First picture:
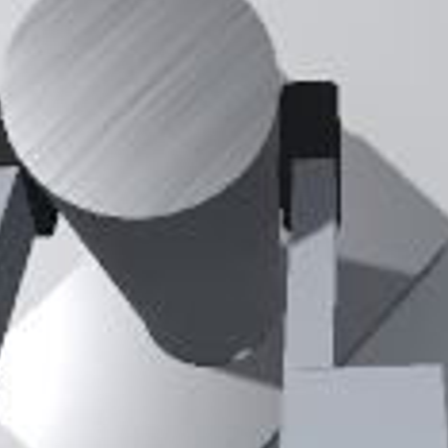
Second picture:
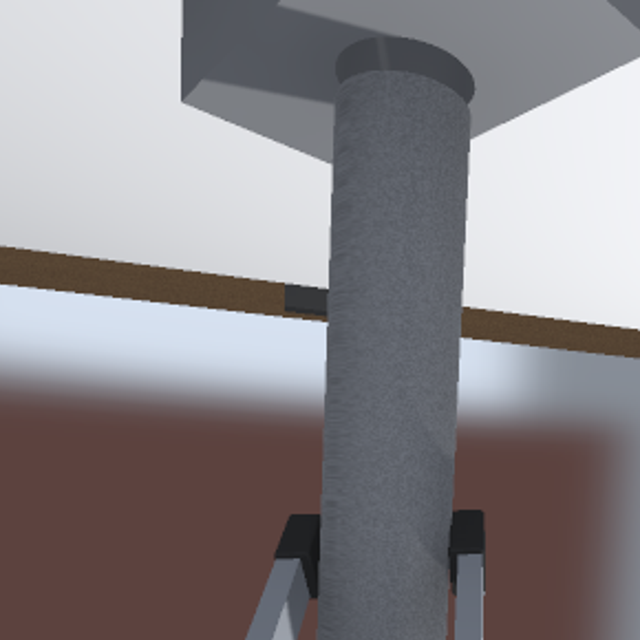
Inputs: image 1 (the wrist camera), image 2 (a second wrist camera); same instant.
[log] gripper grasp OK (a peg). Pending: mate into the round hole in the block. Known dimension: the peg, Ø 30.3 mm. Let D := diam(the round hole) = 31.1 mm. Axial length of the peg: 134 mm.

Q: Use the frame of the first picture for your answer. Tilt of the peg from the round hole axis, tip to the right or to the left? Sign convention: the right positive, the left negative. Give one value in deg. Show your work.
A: Tip at [209, 291]
50 mm back along its center line: [193, 243]
If it were straight, that would be at [193, 243]
The difference has a component of 0.6 px to the right
At about 5.64 px/mm, that's 0.6 / 5.64 = 0.1 mm
Its tail end leans asin(0.1 / 50) = 0° that way
Final answer: 0
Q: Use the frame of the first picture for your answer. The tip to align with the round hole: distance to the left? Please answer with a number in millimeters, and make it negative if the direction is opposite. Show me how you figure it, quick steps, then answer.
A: Tip at [209, 291], round hole at [210, 296]
Gap along the axis ≈ 6.3 mm
Pushed straight in, it lands at [211, 296]
Its miss has a component of 1.1 px to the right
Scale that way ≈ 4.48 px/mm
Offset = 1.1 / 4.48 = 0.2 mm
Final answer: 0.2
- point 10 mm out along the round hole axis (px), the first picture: [207, 288]
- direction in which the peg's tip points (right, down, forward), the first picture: [-0.08, 0.31, 0.95]
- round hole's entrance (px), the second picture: [406, 82]
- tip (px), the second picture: [404, 111]
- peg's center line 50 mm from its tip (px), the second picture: [394, 336]
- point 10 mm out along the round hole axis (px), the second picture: [404, 128]
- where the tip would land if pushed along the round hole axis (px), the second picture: [405, 82]
